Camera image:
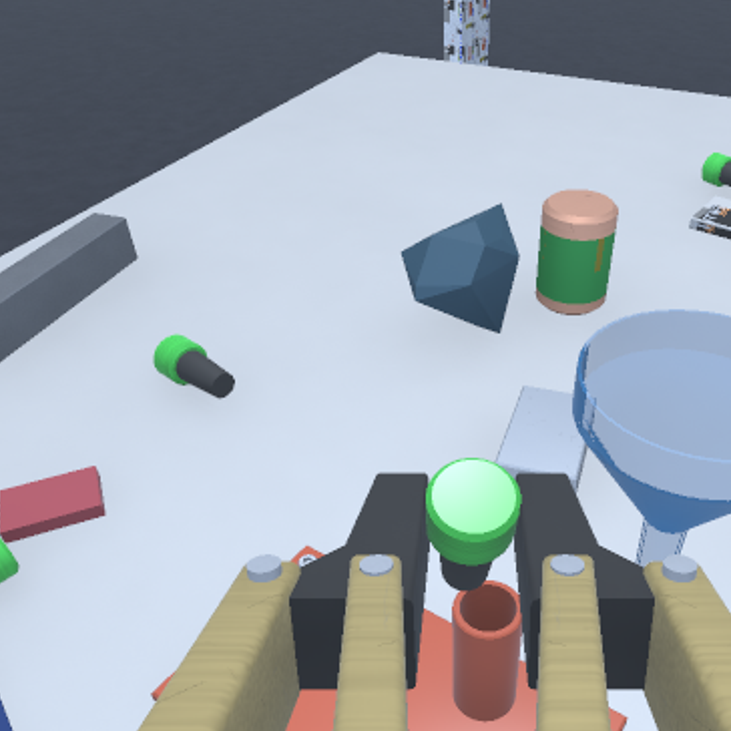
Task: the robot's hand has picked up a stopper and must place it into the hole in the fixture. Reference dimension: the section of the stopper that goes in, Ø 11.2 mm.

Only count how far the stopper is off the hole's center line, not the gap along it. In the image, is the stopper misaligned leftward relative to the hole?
Yes

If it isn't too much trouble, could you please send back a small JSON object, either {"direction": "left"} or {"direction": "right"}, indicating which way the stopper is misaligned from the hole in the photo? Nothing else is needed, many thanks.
{"direction": "left"}

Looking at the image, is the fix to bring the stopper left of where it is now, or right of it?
The fix is to bring it right.

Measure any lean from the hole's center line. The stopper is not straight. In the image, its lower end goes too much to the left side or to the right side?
left

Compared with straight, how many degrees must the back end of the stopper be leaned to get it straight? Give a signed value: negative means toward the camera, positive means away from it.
+16°

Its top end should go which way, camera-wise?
Away from the camera.
